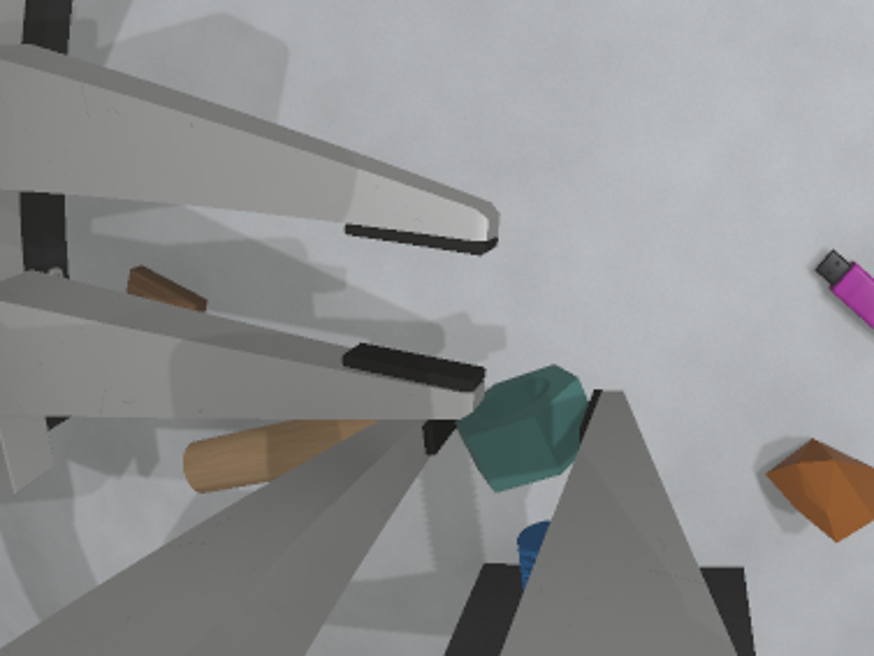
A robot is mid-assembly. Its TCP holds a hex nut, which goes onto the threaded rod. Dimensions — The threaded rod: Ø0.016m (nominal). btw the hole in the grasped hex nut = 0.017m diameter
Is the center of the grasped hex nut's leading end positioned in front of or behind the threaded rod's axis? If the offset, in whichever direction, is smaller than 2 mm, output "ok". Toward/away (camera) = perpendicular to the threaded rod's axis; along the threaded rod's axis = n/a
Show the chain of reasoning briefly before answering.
Leading end at (538, 453), threaded rod at (552, 536)
Gap along the axis ≈ 16.1 mm
Pushed straight on, it lands at (544, 518)
Its miss has a component of 17.9 px away from the viewer
Scale that way ≈ 2.25 px/mm
Offset = 17.9 / 2.25 = 8.0 mm
Final answer: Behind
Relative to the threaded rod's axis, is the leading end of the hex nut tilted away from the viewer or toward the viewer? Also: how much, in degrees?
Away, 2 degrees
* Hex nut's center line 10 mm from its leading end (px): (519, 413)
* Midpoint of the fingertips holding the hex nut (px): (528, 402)
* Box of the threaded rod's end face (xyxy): [518, 519, 586, 554]
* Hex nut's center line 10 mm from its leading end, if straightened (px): (535, 409)
